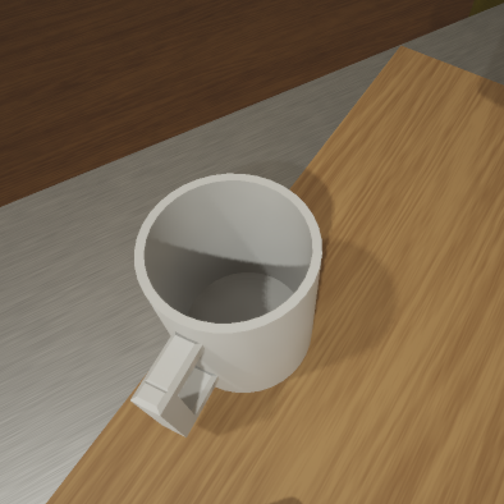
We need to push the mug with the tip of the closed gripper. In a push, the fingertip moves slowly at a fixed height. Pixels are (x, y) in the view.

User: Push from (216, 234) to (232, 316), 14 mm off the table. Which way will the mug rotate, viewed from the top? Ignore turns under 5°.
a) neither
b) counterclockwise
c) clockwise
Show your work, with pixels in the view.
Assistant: In the view, it goes mostly down.
The center of mass is at (233, 310). Projected to the push's height, it's at (237, 327).
The push's line passes through the center of mass.
Pushing down, through the center of mass, slides it with almost no turn.
Answer: a
